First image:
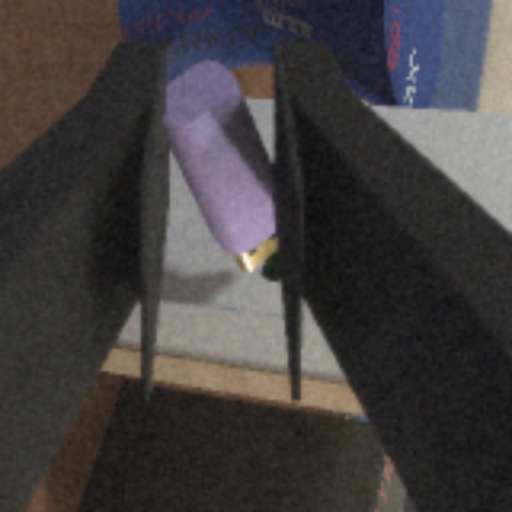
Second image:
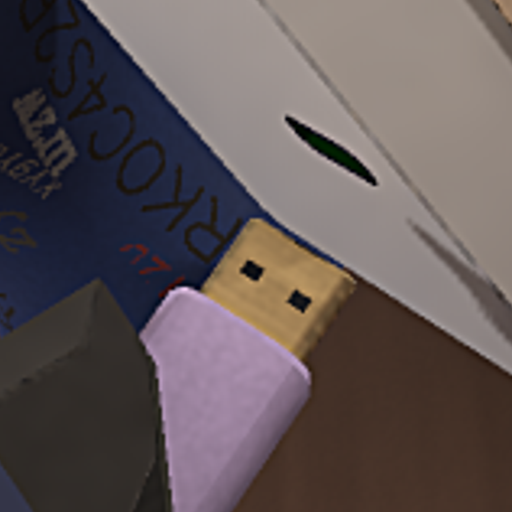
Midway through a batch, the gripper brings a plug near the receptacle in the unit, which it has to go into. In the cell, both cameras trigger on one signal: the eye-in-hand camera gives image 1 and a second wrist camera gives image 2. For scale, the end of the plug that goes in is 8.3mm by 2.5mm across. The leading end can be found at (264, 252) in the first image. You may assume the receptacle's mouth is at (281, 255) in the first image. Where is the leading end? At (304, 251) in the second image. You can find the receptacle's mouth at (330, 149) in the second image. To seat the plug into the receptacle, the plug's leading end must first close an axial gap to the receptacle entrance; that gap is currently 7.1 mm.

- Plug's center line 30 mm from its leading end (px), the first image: (202, 111)
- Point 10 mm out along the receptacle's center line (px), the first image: (268, 204)
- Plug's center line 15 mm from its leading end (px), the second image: (174, 438)
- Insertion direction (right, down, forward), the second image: [0.69, -0.72, 0.13]
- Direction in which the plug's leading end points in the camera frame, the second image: [0.58, -0.77, 0.27]
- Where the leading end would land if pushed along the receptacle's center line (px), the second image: (376, 172)
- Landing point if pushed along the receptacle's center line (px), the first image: (273, 288)

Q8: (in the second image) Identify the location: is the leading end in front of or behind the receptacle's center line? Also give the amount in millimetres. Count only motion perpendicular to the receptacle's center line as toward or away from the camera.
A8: In front, 5.4 mm

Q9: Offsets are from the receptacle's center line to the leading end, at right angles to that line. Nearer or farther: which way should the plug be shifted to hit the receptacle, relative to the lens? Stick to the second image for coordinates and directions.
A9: Farther

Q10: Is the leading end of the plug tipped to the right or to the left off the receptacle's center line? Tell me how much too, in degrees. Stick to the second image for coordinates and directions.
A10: Left, 7 degrees

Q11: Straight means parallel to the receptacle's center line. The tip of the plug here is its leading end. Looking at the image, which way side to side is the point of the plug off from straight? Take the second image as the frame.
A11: Left

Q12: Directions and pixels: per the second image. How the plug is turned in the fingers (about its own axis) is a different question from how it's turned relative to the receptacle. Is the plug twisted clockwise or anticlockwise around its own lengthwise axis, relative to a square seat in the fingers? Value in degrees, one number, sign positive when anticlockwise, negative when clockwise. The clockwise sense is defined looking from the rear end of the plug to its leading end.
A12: 33

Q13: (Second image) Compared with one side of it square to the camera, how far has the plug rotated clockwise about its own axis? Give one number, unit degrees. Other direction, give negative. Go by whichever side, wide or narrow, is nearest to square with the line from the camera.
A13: -11

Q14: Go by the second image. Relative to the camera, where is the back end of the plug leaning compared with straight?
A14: Toward the camera

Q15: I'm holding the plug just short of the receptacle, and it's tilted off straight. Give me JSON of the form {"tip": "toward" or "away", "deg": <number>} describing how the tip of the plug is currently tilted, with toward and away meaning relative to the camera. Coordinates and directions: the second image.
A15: {"tip": "away", "deg": 7}

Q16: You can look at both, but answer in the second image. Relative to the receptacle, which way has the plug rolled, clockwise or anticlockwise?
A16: Clockwise

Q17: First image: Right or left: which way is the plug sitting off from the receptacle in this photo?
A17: left
